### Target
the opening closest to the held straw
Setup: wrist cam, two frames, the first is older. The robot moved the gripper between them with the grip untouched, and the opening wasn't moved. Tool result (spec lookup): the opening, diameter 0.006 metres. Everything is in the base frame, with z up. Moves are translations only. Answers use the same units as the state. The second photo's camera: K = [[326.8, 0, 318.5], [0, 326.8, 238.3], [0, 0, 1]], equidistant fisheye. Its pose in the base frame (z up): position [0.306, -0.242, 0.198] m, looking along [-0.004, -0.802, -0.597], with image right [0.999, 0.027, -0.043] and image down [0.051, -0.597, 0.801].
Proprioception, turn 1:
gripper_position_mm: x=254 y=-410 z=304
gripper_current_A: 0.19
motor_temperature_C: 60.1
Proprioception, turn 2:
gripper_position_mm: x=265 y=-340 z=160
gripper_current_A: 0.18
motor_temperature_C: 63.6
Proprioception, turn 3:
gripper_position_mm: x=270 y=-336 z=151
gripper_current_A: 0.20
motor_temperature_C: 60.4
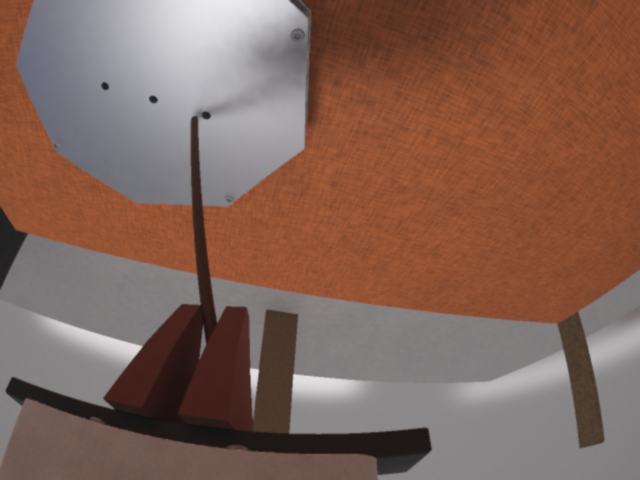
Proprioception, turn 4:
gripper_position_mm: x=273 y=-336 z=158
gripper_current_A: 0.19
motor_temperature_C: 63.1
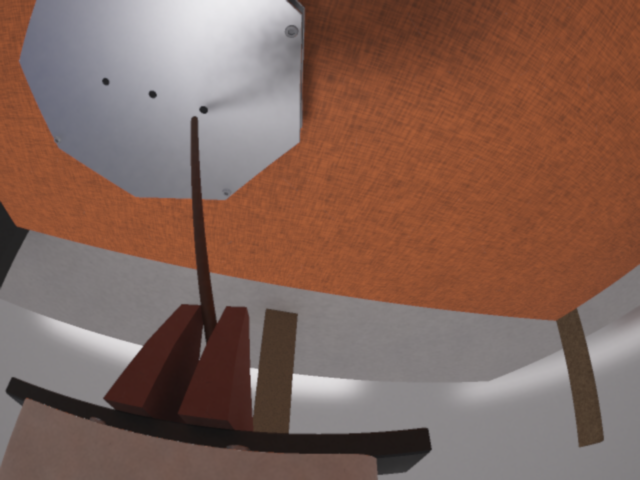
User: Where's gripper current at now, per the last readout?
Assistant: 0.19 A
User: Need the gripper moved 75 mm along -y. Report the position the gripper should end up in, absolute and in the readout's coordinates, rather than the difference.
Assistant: x=273 y=-411 z=158
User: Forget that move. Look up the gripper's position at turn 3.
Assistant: x=270 y=-336 z=151
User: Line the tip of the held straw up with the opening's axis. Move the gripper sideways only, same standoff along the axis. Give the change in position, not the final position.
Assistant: x=2 y=0 z=0
